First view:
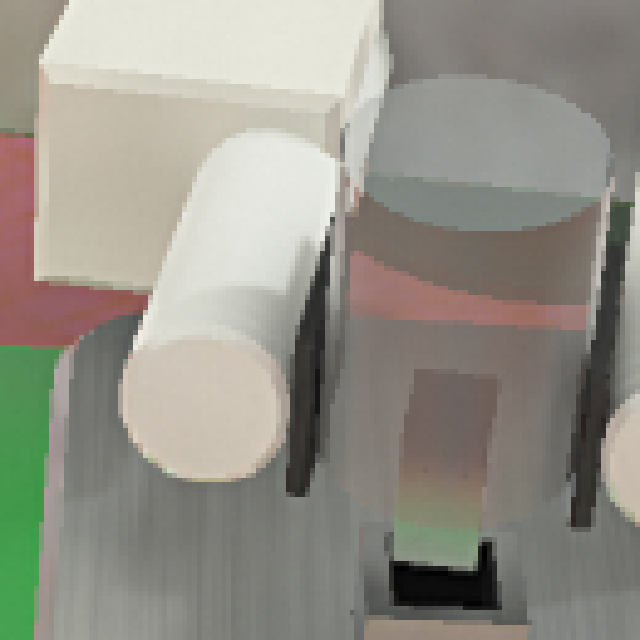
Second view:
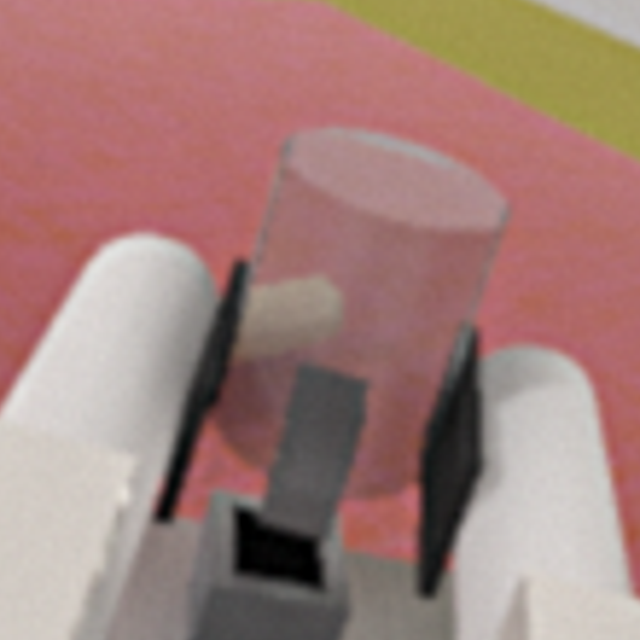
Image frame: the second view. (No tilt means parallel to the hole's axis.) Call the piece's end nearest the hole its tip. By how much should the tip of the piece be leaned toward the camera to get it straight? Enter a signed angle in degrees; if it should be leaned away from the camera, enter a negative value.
-2°
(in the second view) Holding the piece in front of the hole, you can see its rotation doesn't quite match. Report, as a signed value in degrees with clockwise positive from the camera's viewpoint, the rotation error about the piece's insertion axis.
+8 degrees
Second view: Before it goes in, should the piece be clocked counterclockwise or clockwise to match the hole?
counterclockwise
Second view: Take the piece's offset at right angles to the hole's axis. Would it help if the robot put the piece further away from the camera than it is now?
No
